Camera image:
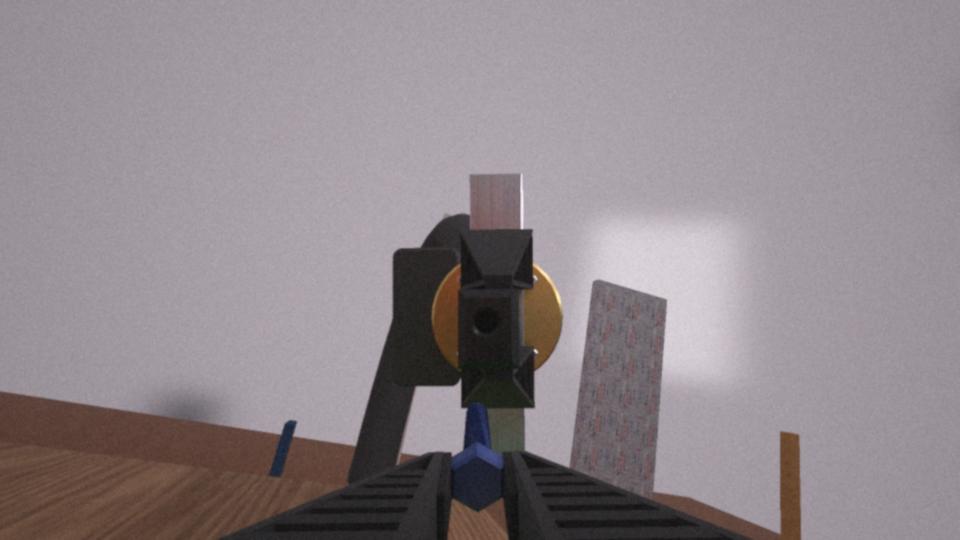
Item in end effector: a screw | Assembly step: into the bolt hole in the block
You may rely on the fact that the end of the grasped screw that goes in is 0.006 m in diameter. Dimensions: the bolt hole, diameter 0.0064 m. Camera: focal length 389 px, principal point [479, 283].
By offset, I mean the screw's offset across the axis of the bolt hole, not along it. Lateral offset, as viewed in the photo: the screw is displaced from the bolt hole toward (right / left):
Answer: Left
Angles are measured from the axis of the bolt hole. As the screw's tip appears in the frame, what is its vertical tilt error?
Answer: Tip tilted up
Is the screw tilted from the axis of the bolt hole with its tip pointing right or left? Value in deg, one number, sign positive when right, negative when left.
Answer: -3
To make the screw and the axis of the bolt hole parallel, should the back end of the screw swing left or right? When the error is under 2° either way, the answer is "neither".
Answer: Left
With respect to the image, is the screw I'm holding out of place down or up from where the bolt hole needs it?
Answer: down
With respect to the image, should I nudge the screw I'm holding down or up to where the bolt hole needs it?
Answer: up
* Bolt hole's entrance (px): [486, 322]
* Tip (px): [476, 413]
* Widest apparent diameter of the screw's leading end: 22 px
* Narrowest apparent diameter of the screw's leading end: 21 px
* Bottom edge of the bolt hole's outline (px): [486, 334]
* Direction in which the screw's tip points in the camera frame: [-0.01, 0.01, 1.00]
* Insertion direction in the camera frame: [0.04, 0.04, 1.00]
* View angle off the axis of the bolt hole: 3°
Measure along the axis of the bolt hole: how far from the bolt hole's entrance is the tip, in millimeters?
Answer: Can't tell exactly from nearly end-on: probably 0 to 4 mm. A side view would help.
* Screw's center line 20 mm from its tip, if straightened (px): [472, 440]
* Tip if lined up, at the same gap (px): [486, 322]
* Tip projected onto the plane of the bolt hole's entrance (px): [477, 413]
